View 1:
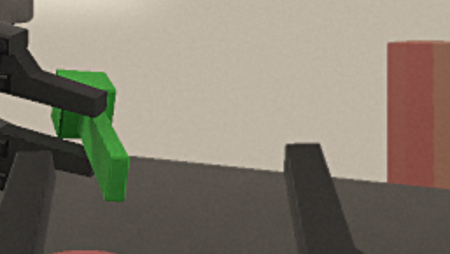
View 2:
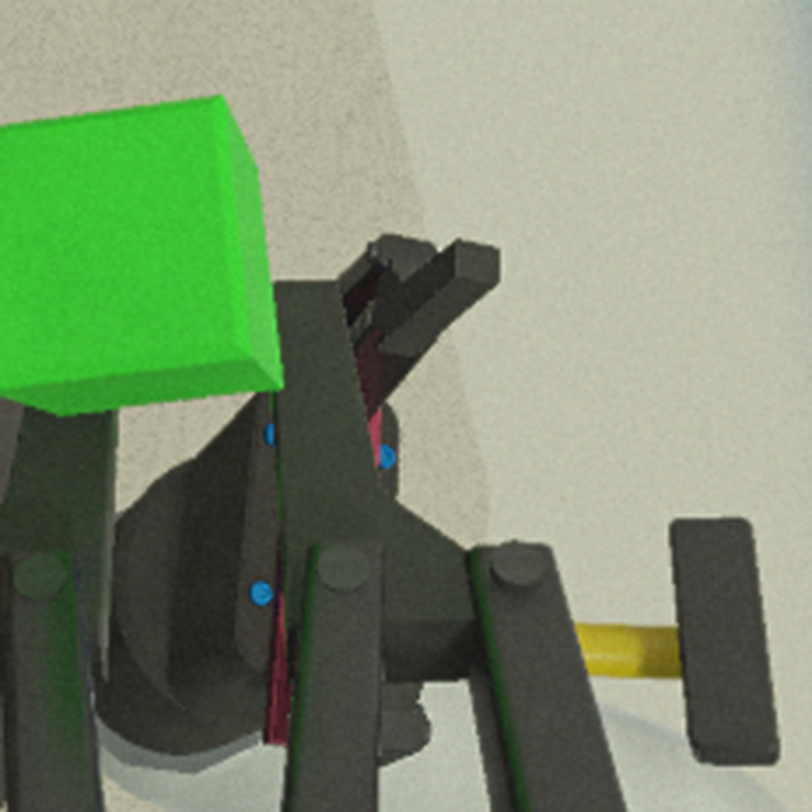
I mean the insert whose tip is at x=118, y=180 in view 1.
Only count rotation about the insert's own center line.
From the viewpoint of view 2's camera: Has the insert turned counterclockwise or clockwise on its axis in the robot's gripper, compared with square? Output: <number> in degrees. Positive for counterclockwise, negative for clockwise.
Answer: 4
